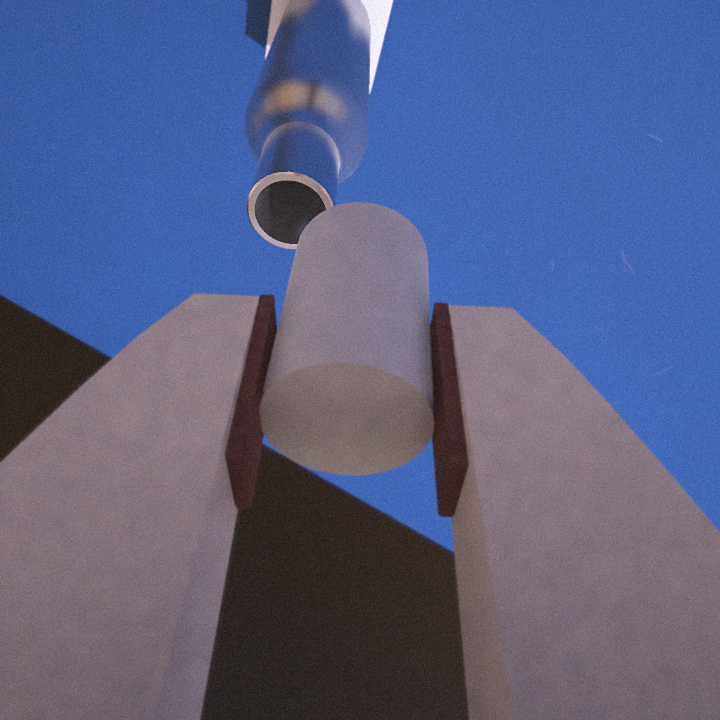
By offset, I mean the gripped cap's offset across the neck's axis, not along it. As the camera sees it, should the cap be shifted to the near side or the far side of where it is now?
the far side
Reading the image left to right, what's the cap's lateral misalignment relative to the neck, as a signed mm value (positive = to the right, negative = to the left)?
+11 mm
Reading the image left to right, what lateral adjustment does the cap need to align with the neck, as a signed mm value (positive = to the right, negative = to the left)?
-11 mm
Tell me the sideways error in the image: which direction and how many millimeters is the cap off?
Right, 11 mm
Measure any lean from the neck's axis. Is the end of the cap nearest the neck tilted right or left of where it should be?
right
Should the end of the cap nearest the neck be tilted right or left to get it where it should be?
left
